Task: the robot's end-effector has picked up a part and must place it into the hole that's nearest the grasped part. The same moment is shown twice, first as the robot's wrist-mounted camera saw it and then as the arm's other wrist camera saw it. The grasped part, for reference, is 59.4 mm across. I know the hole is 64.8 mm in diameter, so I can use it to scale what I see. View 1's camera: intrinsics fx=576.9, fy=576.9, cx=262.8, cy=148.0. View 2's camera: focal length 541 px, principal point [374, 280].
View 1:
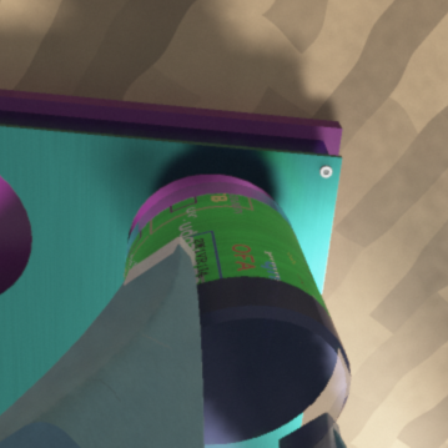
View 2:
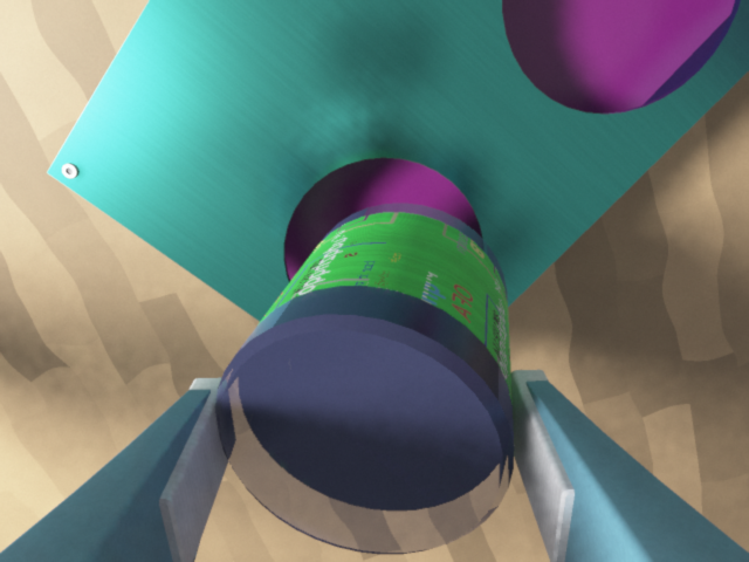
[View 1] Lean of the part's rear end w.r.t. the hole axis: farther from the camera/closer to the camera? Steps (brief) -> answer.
If it were straight, the part would be seen about 29° from end-on
It's seen about 35° from end-on
Its rear end leans 35 - 29 = 6° farther from the camera, so its leading end points closer to the camera
So: Farther
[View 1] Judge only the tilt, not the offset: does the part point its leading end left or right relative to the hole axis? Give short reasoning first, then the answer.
Leading end at [212, 254]
50 mm back along its center line: [231, 359]
If it were straight, that would be at [200, 344]
The difference has a component of 32.5 px right
At about 3.68 px/mm, that's 32.5 / 3.68 = 8.8 mm
Its rear end leans asin(8.8 / 50) = 10° that way, so its leading end points left
So: Left
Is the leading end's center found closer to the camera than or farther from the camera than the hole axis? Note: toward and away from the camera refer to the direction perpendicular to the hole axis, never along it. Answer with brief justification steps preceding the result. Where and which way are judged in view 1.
View 1: leading end at [212, 254], hole at [211, 253]
View 2: leading end at [405, 296], hole at [383, 258]
Let g be the gap along the axis, d the offset away from view 1's camera, and s the offset to the right in view 1
s ≈ 0.1 mm
In view 1 it looks 0.3 mm out along the axis: 0.48 g + 0.88 d = 0.3
In view 2 it looks 11.3 mm out along the axis: 0.34 g - 0.64 d + 0.69 s = 11.3
Solving: g = 16.6 mm, d = -8.7 mm
So: Closer
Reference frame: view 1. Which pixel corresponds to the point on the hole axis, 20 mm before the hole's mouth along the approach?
[208, 280]
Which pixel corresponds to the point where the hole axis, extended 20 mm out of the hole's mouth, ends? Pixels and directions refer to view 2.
[383, 282]
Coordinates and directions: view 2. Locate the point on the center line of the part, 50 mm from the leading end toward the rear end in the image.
[371, 402]
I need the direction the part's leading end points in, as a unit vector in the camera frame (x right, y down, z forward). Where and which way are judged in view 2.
[0.20, -0.44, 0.88]
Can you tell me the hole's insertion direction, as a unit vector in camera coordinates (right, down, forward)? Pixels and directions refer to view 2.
[0.01, -0.38, 0.93]
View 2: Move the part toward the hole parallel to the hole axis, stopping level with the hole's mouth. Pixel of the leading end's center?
[403, 275]
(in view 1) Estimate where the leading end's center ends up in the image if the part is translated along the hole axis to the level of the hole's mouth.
[214, 232]
